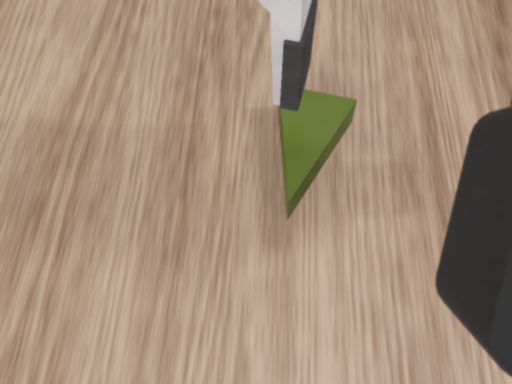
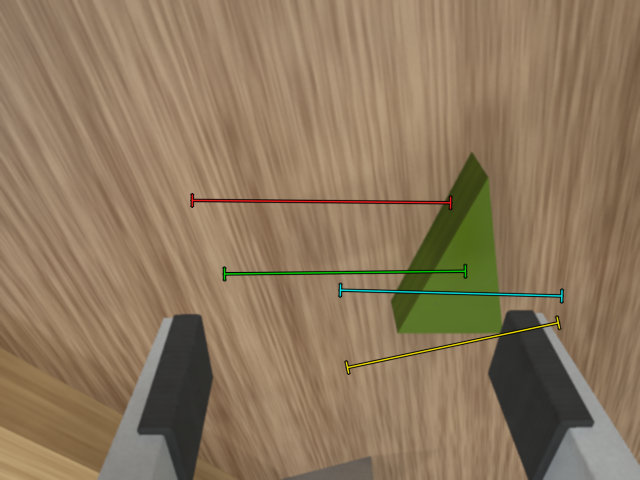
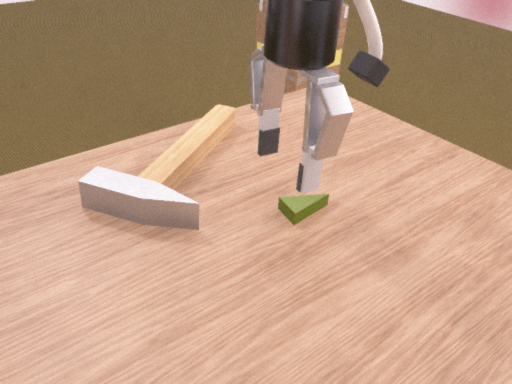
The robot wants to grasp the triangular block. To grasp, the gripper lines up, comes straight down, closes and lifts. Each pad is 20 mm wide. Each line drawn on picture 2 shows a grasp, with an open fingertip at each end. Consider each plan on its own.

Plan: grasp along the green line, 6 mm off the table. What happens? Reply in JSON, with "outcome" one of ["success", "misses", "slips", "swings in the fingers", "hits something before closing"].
{"outcome": "hits something before closing"}

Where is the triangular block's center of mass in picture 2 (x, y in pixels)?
(454, 272)

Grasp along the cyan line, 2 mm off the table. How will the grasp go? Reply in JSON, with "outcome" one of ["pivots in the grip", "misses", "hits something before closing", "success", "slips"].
{"outcome": "success"}
